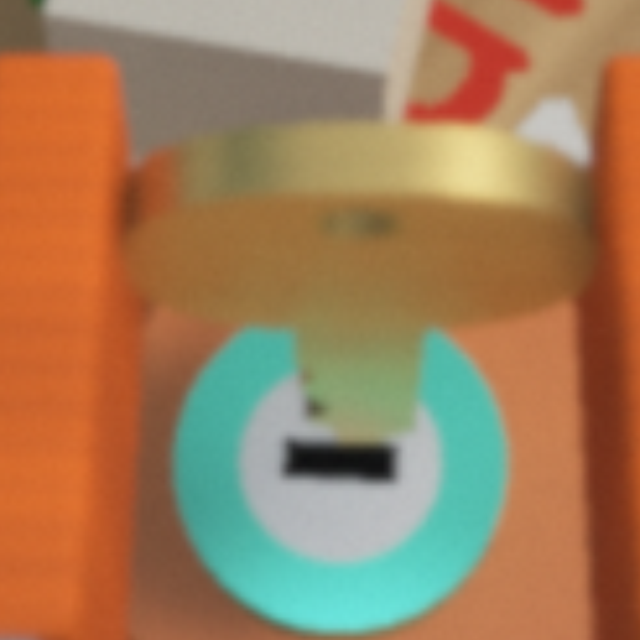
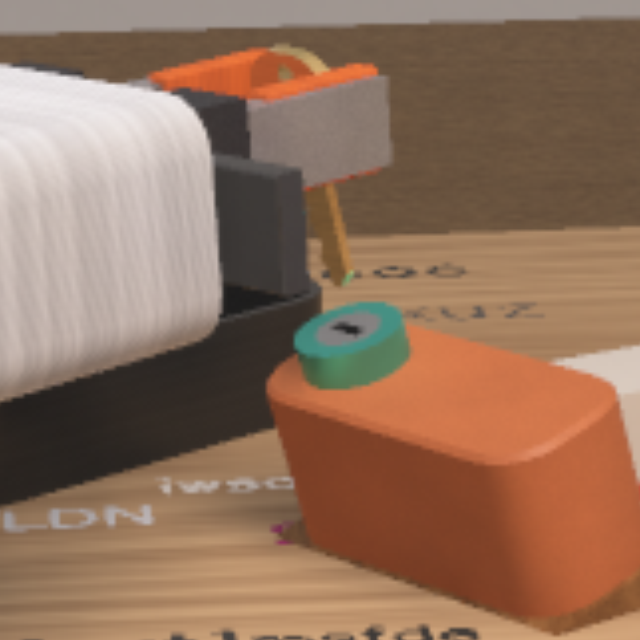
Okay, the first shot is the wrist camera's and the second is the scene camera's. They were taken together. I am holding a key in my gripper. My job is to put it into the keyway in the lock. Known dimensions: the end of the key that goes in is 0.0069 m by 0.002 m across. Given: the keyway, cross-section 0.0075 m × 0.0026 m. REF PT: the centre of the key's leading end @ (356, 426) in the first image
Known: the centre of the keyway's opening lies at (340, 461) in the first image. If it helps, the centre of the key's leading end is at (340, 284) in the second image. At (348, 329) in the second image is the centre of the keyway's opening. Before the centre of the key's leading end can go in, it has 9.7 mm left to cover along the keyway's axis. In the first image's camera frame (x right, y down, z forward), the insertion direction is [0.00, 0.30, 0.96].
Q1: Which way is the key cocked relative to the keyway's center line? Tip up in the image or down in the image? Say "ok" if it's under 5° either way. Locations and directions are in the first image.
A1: ok

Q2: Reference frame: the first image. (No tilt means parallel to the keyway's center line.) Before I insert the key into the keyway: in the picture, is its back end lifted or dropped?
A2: Lifted

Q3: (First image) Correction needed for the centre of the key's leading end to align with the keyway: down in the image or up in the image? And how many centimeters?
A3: Down, 0.04 cm

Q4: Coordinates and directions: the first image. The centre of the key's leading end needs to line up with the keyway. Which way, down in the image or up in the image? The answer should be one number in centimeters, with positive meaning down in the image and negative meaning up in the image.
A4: 0.04

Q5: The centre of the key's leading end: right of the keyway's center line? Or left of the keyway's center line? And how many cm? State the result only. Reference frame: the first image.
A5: Right, 0.10 cm
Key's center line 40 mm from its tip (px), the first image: (359, 216)
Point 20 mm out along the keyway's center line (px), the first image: (338, 398)
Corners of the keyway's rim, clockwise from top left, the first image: (283, 437), (399, 444), (397, 484), (281, 478)
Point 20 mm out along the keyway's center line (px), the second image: (322, 236)
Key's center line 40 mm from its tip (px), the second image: (295, 89)
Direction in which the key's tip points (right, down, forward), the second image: [0.20, 0.87, 0.46]
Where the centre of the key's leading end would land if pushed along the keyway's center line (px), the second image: (353, 328)
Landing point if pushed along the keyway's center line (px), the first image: (356, 454)

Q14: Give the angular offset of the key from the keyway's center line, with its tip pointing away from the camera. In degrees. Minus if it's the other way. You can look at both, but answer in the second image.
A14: -1

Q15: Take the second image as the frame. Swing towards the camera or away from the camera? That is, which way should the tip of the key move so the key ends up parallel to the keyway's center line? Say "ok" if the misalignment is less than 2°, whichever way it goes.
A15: ok
